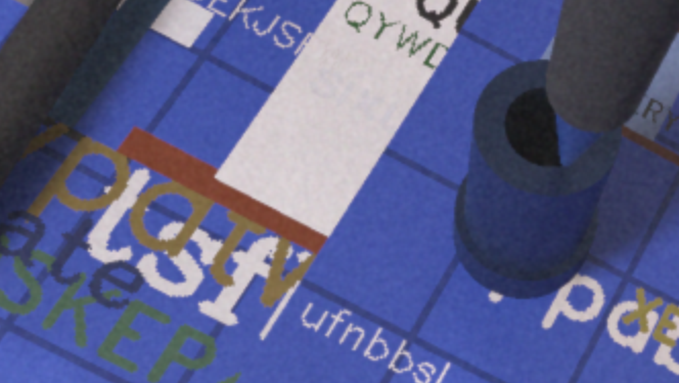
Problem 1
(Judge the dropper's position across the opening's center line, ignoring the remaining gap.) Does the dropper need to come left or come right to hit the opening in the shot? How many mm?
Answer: Left, 4 mm

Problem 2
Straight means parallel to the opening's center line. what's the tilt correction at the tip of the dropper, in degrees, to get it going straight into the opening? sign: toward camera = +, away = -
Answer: +10°

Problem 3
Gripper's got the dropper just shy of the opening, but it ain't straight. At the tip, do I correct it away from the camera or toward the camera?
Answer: Toward

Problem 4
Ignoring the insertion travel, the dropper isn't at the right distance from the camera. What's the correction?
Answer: Move it farther from the camera.

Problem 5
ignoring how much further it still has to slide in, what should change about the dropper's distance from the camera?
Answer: make it farther
